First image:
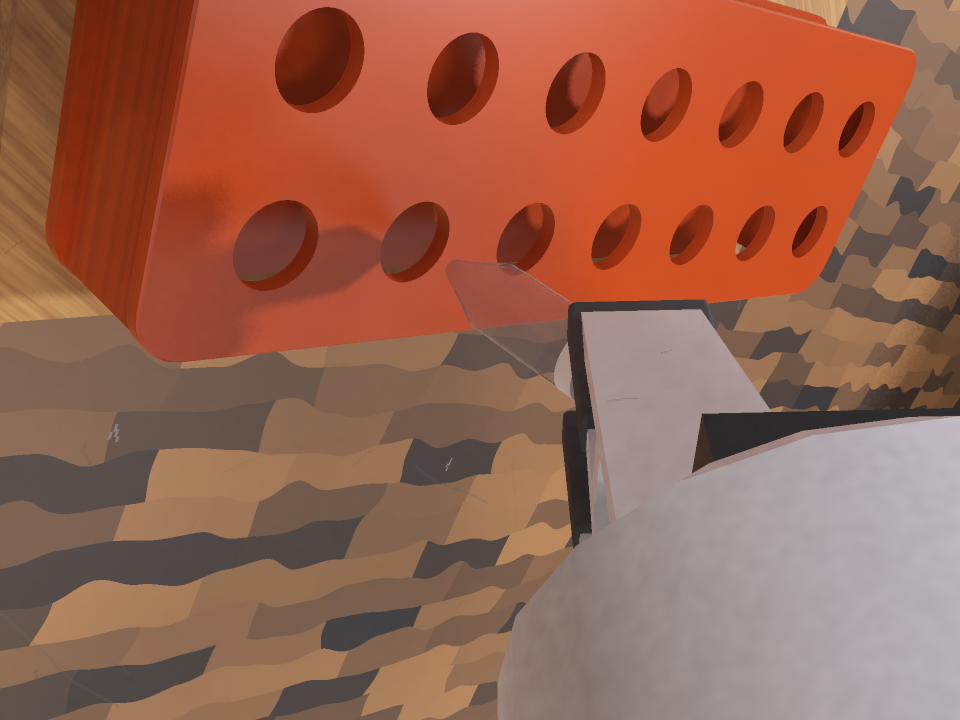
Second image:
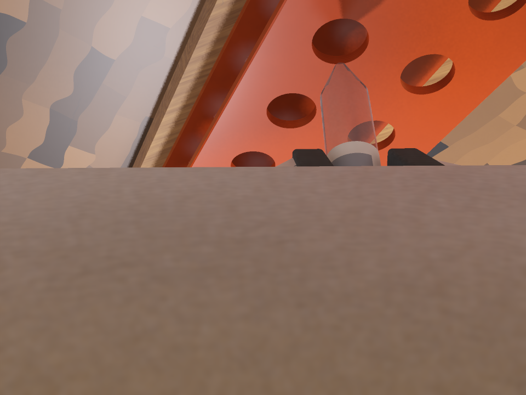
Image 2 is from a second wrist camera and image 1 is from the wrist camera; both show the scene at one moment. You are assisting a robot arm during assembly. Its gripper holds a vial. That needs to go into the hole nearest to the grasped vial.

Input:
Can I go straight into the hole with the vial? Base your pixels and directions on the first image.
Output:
Yes. It's lined up and straight, so guide it straight in.
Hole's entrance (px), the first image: (415, 242)
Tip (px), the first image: (452, 267)
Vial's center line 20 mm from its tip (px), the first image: (539, 327)
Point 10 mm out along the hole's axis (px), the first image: (455, 269)
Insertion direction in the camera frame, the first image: [-0.66, -0.49, 0.57]
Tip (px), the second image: (340, 66)
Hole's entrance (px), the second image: (340, 42)
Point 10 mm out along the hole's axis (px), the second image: (344, 69)
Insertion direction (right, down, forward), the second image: [-0.01, -0.81, 0.58]
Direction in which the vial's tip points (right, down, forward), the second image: [-0.01, -0.81, 0.58]
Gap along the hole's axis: 8 mm
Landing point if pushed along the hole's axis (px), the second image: (337, 44)
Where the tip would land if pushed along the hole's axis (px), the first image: (418, 244)
